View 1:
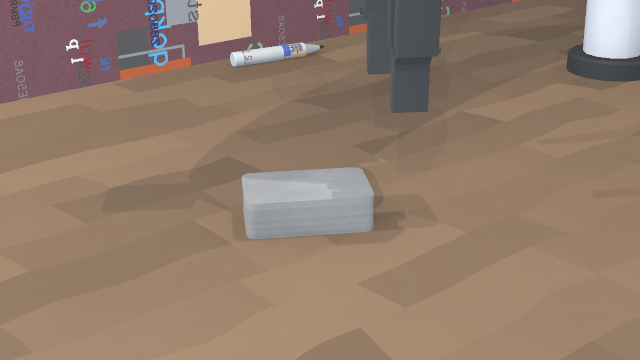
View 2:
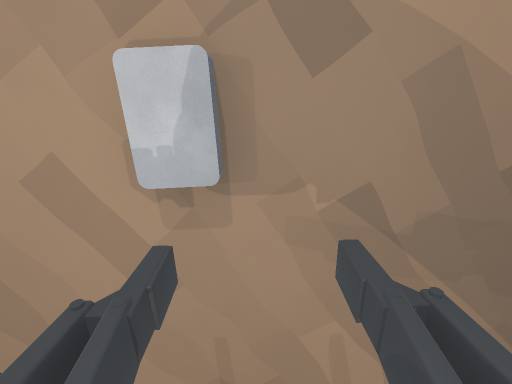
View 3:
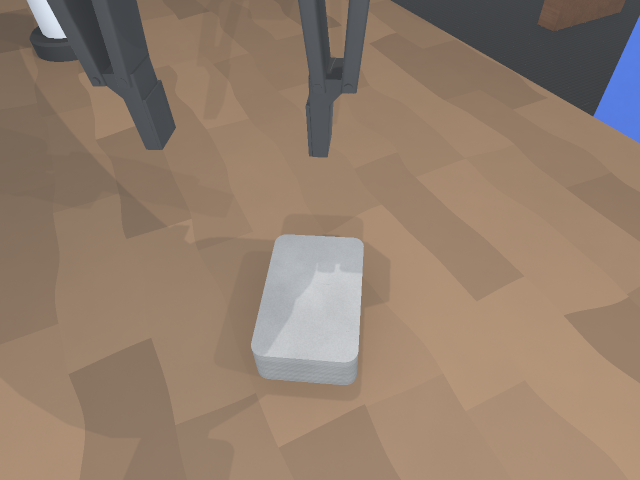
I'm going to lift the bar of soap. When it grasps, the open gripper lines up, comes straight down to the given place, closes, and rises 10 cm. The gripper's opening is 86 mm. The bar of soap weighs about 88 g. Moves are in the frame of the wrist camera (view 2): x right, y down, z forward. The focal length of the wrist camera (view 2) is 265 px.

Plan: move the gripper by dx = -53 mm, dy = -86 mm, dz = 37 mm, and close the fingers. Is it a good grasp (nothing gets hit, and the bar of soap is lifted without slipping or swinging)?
Yes.

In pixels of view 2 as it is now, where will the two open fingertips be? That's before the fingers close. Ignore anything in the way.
(113, 121) and (241, 117)

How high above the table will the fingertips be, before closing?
7 mm
